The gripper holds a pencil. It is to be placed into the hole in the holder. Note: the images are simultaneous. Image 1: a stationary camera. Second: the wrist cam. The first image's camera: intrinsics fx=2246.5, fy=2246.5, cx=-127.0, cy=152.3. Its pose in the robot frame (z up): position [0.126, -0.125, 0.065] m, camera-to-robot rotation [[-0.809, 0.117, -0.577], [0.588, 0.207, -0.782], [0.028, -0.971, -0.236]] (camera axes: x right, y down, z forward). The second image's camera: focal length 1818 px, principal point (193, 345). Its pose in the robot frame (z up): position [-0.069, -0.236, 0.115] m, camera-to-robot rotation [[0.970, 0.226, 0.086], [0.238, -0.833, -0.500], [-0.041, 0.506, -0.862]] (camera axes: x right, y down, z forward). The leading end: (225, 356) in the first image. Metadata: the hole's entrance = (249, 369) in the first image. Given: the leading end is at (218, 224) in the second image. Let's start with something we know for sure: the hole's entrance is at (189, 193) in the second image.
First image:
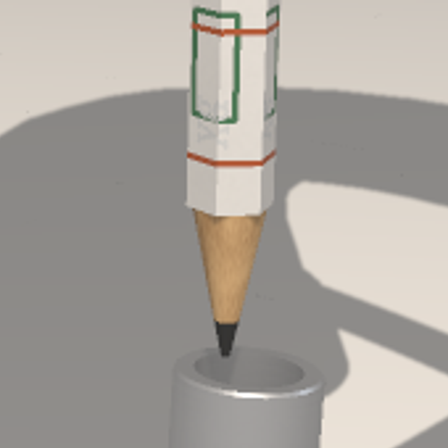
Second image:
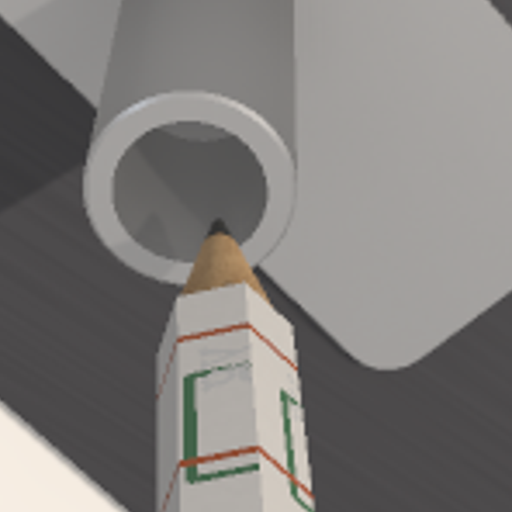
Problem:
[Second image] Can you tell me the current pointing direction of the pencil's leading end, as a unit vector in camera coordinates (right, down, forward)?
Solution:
[-0.01, -0.51, 0.86]

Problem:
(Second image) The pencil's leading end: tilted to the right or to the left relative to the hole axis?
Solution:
left

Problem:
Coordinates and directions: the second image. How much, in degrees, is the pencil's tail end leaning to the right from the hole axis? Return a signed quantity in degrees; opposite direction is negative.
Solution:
3

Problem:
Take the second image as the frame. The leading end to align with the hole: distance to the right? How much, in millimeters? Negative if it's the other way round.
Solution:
-3

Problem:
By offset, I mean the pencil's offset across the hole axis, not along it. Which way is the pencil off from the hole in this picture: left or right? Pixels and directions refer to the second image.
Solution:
right

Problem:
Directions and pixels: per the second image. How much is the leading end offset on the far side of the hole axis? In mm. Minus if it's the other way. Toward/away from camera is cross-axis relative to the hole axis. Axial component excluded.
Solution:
2

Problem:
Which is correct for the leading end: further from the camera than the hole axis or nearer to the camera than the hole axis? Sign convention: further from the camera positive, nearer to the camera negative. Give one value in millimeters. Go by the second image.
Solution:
2

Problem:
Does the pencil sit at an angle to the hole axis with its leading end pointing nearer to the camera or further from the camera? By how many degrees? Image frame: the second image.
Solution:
0 degrees

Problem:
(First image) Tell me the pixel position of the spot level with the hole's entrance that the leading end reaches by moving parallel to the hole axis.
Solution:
(224, 370)

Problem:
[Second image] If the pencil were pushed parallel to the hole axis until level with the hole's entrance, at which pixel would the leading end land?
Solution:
(218, 214)

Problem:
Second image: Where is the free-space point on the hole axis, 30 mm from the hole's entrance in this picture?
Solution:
(170, 383)

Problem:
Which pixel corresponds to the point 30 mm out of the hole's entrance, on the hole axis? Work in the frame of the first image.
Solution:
(266, 121)

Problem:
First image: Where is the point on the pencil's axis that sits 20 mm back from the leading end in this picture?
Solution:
(230, 192)

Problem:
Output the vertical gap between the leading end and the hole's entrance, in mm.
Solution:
2

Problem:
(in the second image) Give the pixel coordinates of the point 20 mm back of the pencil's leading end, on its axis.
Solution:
(225, 349)

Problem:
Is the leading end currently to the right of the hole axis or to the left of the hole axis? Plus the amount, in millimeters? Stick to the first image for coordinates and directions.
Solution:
3 mm left

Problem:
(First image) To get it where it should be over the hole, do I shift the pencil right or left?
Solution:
right

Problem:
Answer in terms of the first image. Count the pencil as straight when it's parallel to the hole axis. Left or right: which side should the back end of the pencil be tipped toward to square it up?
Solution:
Right
